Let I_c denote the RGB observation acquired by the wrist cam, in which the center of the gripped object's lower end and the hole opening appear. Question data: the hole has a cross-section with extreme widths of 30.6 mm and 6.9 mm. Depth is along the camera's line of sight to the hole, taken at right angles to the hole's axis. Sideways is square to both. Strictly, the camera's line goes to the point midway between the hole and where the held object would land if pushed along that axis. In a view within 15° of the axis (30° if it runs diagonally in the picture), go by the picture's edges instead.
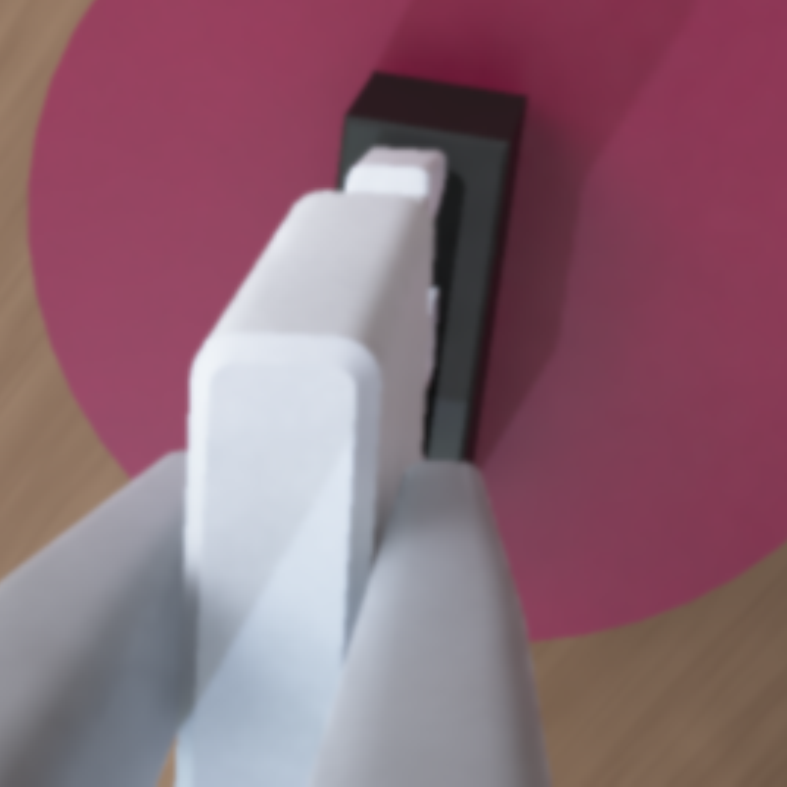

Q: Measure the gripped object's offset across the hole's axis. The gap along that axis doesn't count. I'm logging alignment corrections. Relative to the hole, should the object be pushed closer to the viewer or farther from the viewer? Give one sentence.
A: It should be pushed farther from the viewer.
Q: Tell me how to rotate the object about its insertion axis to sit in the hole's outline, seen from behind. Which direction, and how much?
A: Clockwise, 5 degrees
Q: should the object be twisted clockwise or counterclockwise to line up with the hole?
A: clockwise
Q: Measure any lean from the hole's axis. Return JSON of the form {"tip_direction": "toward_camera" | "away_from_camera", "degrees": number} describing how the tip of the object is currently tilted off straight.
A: {"tip_direction": "away_from_camera", "degrees": 9}
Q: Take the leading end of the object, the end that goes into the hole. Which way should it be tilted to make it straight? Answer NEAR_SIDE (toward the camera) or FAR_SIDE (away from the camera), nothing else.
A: NEAR_SIDE
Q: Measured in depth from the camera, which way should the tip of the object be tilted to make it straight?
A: Toward the camera
